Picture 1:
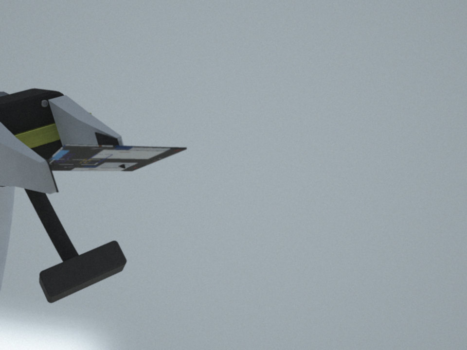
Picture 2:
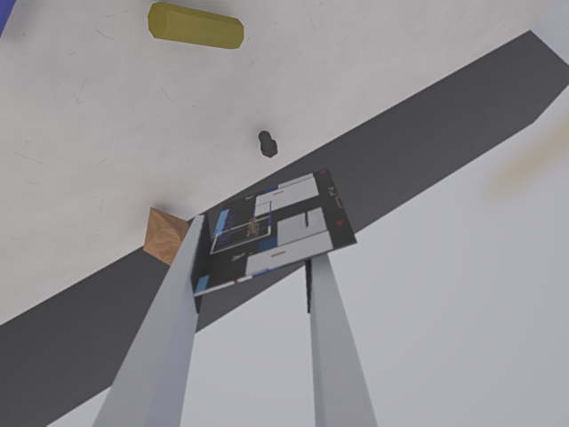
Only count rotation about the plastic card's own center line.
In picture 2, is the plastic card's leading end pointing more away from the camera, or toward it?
Away
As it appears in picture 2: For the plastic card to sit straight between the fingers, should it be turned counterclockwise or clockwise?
Clockwise
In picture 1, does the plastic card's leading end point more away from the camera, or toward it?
Toward
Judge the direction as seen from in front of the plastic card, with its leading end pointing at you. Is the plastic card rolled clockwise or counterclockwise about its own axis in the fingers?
Clockwise
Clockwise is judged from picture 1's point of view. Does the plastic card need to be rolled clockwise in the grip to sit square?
No
